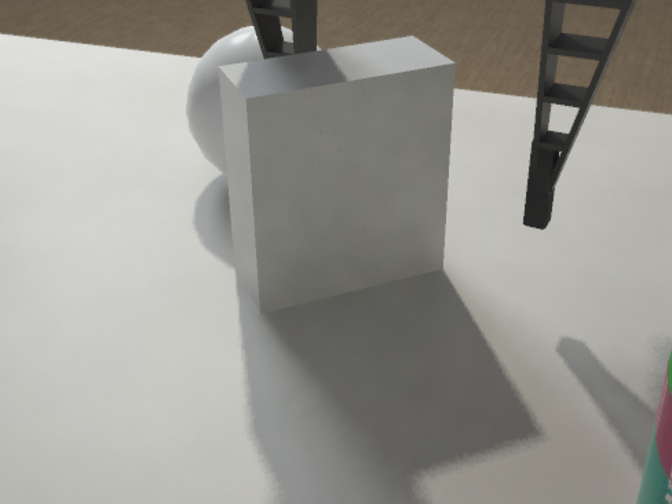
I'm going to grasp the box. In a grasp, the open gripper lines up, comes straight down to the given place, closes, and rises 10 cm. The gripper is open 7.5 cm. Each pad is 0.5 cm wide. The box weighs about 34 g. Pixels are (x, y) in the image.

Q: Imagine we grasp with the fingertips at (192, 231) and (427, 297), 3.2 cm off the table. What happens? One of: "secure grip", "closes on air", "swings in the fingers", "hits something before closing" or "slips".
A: closes on air
